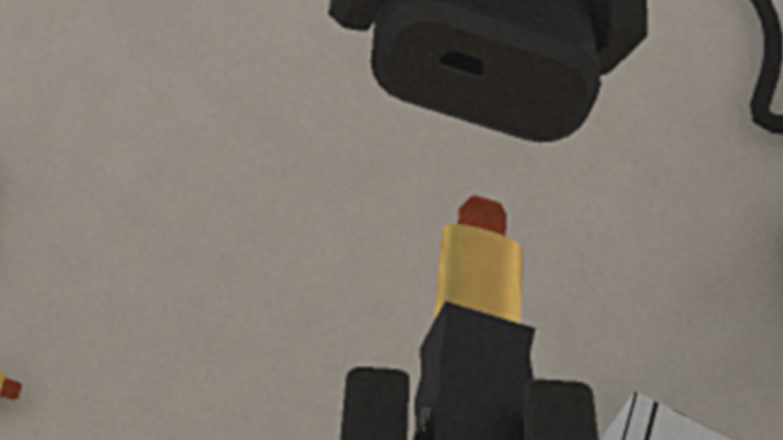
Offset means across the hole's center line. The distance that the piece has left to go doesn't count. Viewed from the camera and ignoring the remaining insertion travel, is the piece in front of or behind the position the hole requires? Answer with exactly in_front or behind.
in_front

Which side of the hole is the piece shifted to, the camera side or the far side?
The camera side, 1.3 mm.

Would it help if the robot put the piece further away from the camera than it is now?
Yes

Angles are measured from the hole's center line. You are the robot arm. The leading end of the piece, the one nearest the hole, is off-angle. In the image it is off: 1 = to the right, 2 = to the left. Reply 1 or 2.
1

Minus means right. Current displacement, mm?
-2.0 mm

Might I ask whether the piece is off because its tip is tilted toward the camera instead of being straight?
Yes

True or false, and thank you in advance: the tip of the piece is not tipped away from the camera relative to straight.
True
